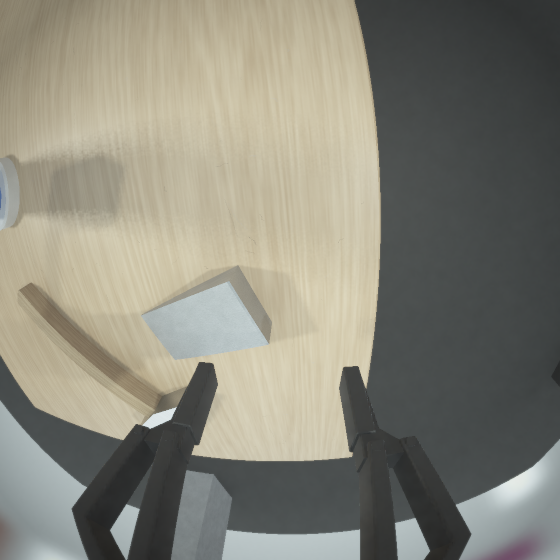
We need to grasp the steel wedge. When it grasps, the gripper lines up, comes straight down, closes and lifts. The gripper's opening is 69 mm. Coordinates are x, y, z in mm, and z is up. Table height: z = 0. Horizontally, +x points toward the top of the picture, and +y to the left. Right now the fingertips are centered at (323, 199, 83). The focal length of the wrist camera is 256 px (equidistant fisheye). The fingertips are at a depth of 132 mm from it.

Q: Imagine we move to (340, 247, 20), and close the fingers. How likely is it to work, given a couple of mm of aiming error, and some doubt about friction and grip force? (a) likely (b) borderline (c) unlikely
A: c

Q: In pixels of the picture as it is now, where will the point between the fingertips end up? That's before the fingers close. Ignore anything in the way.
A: (217, 295)

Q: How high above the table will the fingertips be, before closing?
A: 20 mm
